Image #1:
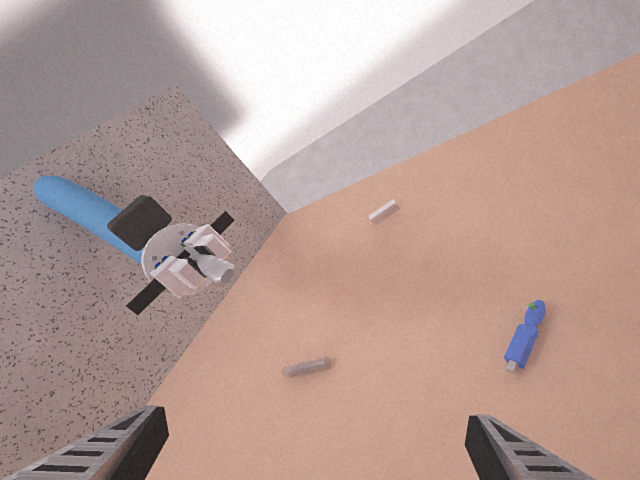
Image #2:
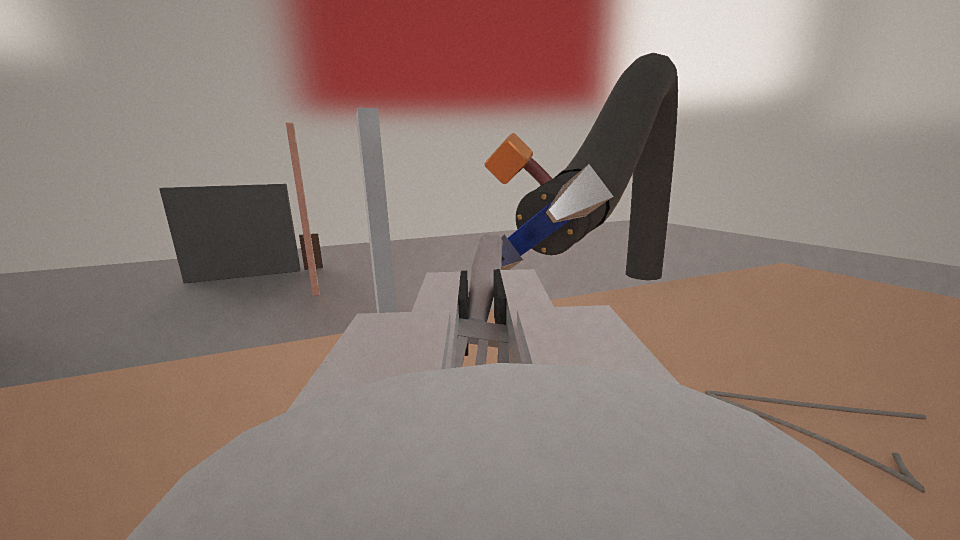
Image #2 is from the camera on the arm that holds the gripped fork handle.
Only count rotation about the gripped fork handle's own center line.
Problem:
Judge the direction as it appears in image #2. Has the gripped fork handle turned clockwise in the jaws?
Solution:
Yes

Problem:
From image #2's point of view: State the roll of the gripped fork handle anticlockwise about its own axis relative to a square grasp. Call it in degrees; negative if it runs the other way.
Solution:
-9

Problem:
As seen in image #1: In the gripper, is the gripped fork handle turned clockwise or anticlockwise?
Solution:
Anticlockwise

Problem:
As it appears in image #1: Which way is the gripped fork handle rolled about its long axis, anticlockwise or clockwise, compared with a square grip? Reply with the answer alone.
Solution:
Anticlockwise

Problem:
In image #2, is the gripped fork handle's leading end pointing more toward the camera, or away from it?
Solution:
Away
